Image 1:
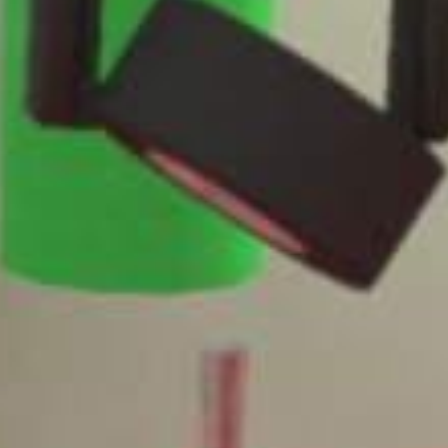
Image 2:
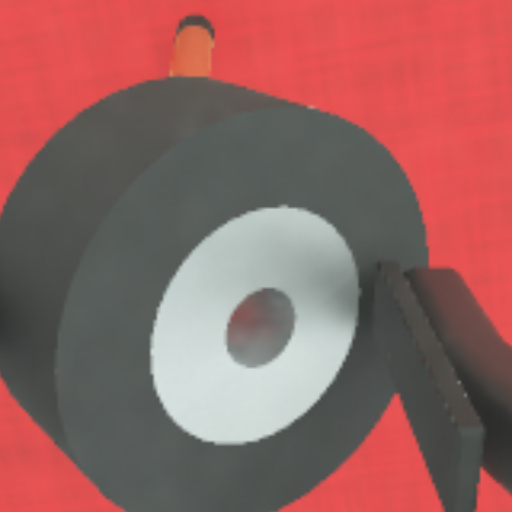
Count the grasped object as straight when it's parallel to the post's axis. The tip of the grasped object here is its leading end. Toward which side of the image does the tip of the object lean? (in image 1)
Left

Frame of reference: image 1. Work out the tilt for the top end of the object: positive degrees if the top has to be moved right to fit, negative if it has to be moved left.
-30.4°

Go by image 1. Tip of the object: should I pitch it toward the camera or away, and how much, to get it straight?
Away, 16.8°

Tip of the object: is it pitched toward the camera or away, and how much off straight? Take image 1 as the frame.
Toward, 16.8°

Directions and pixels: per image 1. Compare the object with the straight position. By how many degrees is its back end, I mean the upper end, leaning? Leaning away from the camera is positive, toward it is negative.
+16.8°

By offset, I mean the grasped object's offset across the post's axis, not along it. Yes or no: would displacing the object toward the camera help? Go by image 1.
Yes

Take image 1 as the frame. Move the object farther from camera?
No

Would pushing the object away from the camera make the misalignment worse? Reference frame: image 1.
Yes
